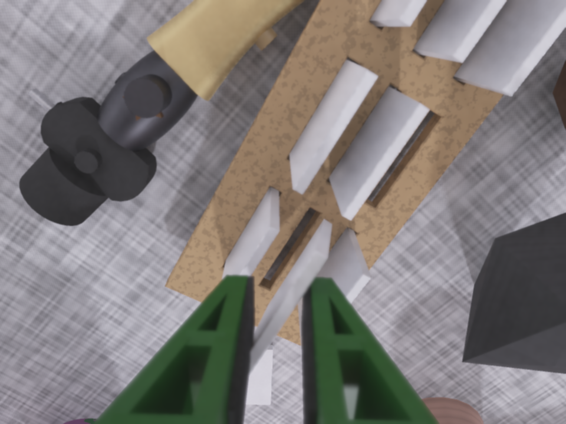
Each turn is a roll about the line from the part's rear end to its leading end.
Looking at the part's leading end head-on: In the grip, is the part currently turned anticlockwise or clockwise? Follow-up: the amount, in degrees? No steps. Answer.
Anticlockwise, 30°
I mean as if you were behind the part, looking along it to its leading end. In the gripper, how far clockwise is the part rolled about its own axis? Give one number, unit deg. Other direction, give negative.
30
